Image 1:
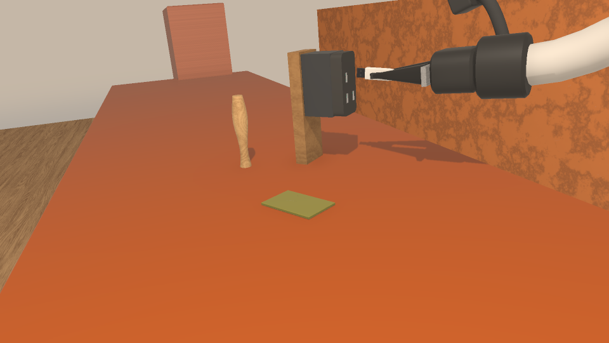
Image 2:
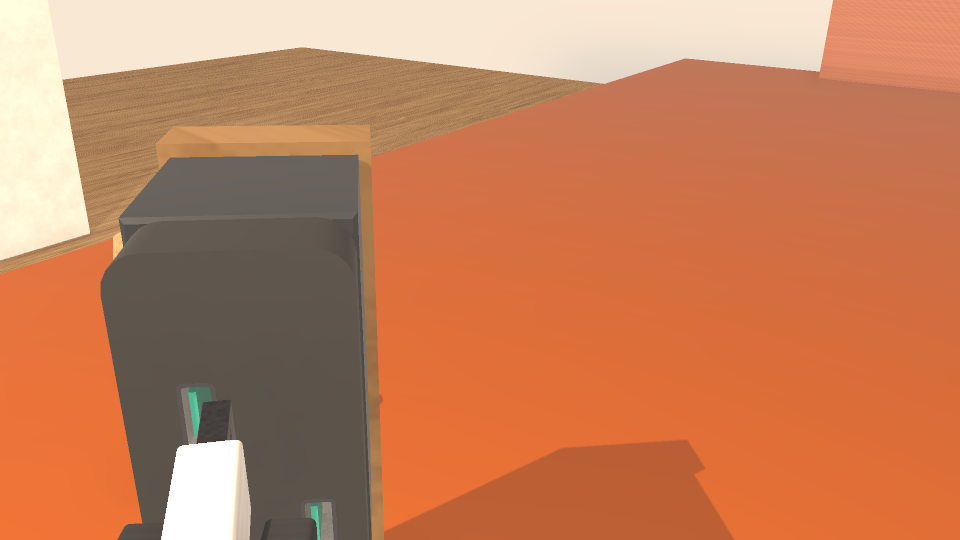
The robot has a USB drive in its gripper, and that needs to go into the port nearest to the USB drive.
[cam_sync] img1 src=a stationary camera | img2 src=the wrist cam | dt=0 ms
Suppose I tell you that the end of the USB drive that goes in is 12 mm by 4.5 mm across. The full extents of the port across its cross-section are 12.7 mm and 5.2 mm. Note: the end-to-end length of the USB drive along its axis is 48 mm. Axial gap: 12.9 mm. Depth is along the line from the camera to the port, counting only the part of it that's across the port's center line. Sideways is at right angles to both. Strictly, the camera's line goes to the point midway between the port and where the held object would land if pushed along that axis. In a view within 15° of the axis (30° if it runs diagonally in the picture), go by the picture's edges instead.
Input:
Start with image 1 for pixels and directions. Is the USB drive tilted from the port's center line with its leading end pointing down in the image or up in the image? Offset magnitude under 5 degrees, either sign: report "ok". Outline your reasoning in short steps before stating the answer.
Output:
Leading end at (357, 72)
10 mm back along its center line: (364, 73)
If it were straight, that would be at (364, 72)
The difference has a component of 0.5 px down in the image
At about 0.78 px/mm, that's 0.5 / 0.78 = 0.6 mm
Its back end leans asin(0.6 / 10) = 3° that way, so its leading end points up in the image
=> ok
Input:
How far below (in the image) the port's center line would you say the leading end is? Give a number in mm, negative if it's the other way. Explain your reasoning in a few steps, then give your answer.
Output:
Leading end at (357, 72), port at (346, 77)
Gap along the axis ≈ 12.9 mm
Pushed straight in, it lands at (348, 72)
Its miss has a component of 5.0 px up in the image
Scale that way ≈ 0.77 px/mm
Offset = 5.0 / 0.77 = 6.5 mm
=> -6.5
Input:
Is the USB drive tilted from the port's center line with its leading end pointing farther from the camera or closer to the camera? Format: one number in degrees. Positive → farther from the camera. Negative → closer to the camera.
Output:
-5
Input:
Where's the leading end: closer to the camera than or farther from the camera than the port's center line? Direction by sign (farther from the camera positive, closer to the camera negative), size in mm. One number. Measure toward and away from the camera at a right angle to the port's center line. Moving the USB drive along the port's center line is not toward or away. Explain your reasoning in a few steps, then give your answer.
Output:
Image 1: leading end at (357, 72), port at (346, 77)
Image 2: leading end at (220, 429), port at (199, 416)
Let g be the gap along the axis, d the offset away from image 1's camera, and s the offset downward in image 1
s ≈ -6.5 mm
In image 1 it looks 14.1 mm out along the axis: 0.91 g + 0.42 d = 14.1
In image 2 it looks 3.9 mm across the axis (right is positive): 0.97 d + 0.24 s = 3.9
Solving: g = 12.9 mm, d = 5.6 mm
=> 5.6
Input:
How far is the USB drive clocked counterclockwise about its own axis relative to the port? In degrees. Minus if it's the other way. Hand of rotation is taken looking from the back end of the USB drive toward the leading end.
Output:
0
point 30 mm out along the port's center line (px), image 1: (367, 77)
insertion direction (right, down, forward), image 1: [-0.87, -0.10, 0.49]
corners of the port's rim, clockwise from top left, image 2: (180, 387), (210, 386), (217, 444), (189, 446)
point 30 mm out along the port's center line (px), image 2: (161, 529)
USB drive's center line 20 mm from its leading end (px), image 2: (211, 516)
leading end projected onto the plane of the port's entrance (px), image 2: (232, 388)
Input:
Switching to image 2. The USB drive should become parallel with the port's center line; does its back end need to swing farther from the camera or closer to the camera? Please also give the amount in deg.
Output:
closer, 3 degrees
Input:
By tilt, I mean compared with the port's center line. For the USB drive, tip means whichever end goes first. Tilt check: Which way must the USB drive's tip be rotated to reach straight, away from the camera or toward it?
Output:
The tip must be rotated 3° away from the camera.
